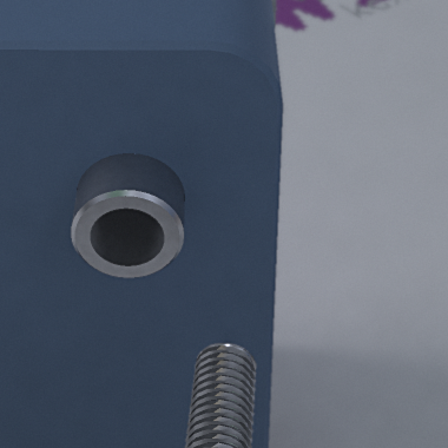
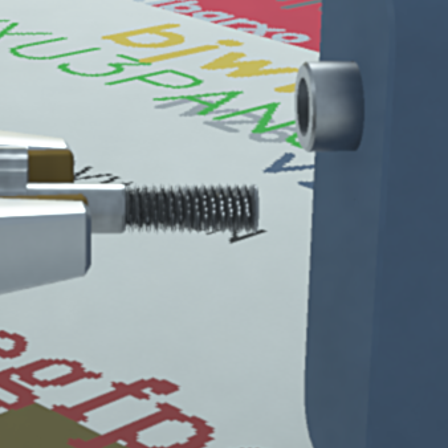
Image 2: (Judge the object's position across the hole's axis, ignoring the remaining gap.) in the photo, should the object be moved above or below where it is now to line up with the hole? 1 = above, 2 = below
1
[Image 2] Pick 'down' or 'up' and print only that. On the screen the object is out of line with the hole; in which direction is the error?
down
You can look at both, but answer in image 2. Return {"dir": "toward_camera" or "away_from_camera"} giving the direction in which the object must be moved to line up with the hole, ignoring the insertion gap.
{"dir": "away_from_camera"}
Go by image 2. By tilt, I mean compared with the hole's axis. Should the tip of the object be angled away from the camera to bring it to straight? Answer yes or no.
yes
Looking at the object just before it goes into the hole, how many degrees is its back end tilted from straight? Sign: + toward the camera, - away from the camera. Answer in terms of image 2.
-5°
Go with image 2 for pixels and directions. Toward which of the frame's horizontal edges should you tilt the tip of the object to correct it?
Toward the top edge
